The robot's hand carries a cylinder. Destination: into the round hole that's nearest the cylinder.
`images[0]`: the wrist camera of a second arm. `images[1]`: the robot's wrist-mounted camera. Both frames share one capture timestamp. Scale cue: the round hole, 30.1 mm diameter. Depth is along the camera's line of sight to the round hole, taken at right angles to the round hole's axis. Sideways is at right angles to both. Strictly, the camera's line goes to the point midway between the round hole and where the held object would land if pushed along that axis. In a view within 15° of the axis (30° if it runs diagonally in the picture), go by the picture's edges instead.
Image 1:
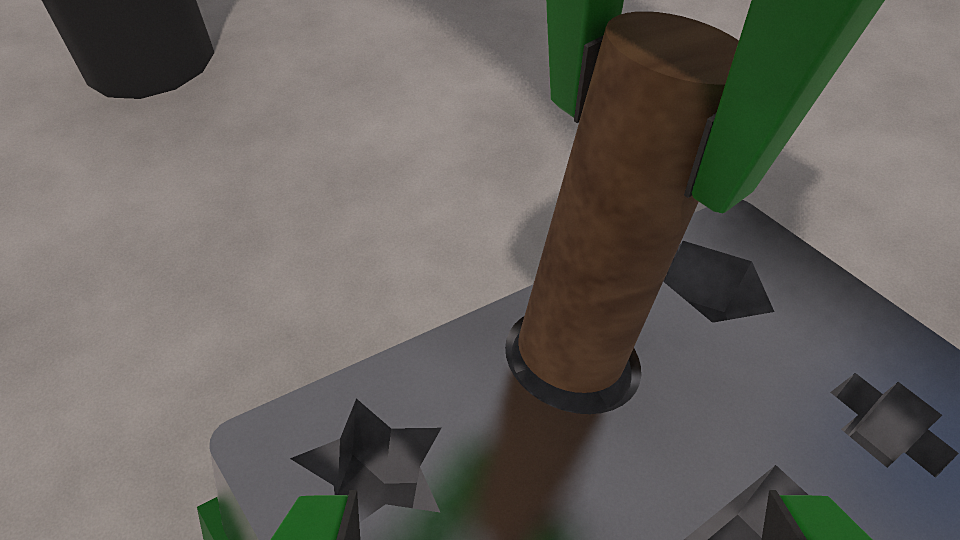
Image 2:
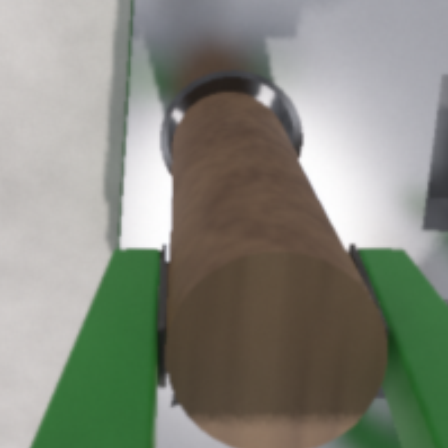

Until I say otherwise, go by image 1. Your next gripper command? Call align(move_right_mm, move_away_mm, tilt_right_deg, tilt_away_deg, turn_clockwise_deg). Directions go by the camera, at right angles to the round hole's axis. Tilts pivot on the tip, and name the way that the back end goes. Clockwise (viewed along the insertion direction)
align(1.0, 0.3, 0, 0, 0)
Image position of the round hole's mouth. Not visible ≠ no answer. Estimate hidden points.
[573, 357]
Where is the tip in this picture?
[571, 349]
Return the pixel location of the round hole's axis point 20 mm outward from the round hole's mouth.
[594, 299]
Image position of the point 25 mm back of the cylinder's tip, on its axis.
[599, 273]
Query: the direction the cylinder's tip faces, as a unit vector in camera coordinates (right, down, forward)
[-0.15, 0.73, 0.67]
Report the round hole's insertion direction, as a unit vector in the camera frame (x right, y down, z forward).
[-0.15, 0.73, 0.67]
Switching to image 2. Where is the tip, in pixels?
[229, 147]
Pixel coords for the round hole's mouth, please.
[231, 140]
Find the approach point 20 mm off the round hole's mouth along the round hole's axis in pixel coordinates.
[238, 170]
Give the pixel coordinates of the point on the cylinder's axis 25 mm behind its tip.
[238, 188]
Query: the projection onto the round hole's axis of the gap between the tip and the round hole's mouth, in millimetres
3 mm
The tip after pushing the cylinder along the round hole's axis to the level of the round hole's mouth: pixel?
[228, 144]
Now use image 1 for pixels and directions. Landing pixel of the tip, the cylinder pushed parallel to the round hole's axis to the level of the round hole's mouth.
[569, 356]
